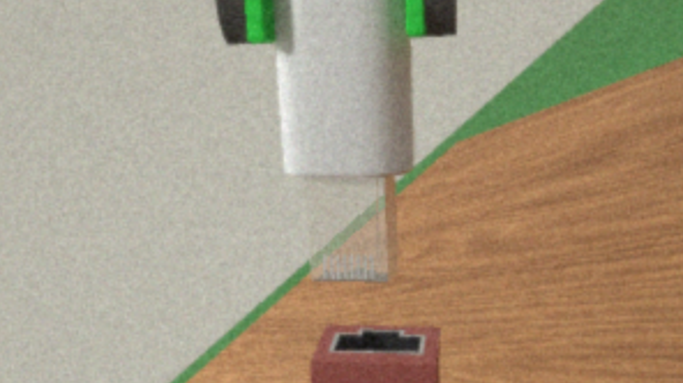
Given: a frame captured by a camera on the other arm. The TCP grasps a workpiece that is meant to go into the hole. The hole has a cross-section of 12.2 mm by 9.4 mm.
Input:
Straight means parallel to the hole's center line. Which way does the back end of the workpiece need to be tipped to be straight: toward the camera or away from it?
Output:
The back end needs to be tipped toward the camera.
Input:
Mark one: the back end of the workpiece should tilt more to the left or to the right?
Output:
right
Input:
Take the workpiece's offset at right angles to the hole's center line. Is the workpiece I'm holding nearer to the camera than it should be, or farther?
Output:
It's farther than it should be.
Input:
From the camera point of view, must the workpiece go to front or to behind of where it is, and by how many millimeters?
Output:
To front, 6.2 mm
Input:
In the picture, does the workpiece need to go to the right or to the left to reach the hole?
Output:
It needs to go to the right.
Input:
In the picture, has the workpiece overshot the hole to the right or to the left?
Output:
It has overshot to the left.
